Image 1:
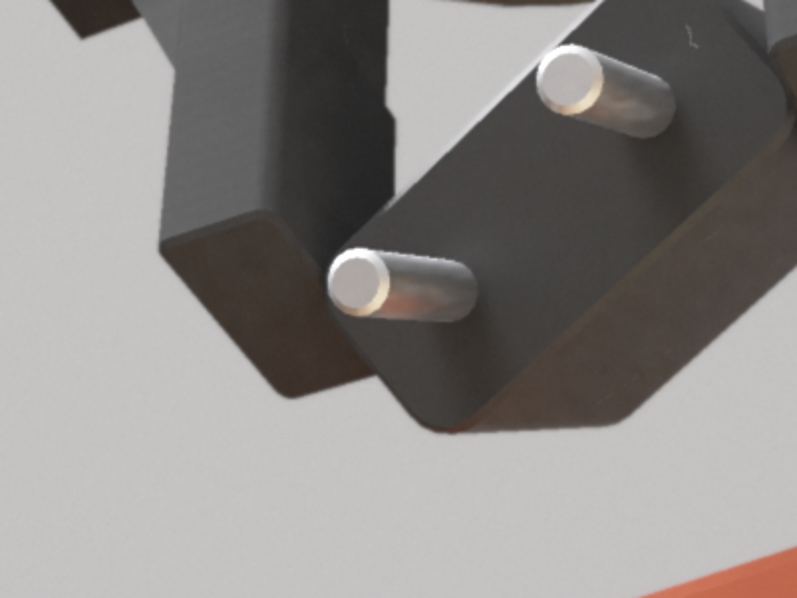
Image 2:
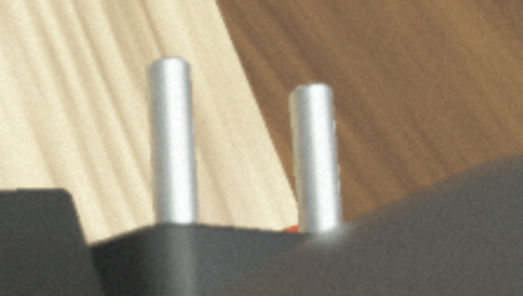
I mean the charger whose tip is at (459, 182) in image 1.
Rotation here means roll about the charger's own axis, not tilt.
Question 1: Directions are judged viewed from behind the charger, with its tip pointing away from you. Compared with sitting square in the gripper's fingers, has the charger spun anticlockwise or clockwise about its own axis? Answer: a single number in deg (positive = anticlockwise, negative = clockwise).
-26.2

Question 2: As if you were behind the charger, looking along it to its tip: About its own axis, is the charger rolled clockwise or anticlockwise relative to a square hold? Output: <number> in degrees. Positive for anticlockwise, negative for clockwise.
-26.2

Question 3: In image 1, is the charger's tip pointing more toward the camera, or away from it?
Toward
